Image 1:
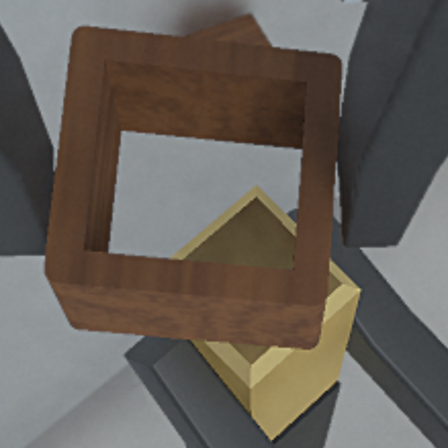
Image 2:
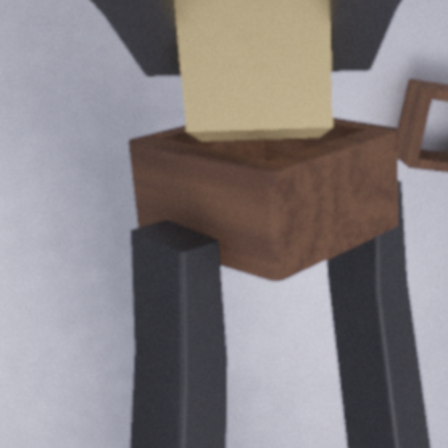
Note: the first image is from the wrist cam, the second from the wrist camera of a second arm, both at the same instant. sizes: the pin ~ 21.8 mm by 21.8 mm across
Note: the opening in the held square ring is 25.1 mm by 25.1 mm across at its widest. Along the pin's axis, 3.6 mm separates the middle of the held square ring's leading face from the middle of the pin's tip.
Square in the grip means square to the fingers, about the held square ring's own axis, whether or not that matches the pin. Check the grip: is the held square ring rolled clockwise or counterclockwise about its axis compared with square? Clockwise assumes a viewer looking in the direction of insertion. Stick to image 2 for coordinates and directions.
Clockwise
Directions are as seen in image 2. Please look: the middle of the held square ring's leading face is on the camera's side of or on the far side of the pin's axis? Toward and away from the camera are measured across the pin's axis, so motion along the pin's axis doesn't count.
Far side
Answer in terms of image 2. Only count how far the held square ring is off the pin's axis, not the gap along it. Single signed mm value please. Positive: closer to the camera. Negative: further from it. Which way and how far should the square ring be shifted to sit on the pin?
9.4
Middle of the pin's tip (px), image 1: [253, 279]
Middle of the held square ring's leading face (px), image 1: [204, 223]
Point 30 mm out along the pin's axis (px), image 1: [252, 186]
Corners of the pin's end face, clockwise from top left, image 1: [163, 275], [256, 196], [342, 283], [251, 365]
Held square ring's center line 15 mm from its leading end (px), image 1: [199, 175]
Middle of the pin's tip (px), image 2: [262, 125]
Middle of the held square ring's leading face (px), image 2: [265, 133]
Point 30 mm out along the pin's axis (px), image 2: [271, 294]
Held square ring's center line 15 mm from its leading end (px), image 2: [270, 215]
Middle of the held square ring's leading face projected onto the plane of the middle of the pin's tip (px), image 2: [264, 113]
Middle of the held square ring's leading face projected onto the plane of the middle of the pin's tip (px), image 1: [206, 234]
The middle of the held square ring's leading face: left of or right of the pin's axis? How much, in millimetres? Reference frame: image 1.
Left, 6.3 mm
